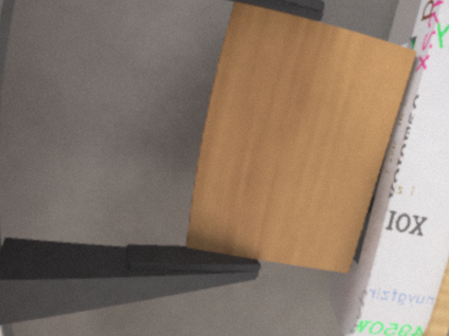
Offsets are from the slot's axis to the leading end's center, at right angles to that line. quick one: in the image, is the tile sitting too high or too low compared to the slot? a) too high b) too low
b
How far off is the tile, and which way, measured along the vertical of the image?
4 mm toward the bottom
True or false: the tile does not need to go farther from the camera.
False
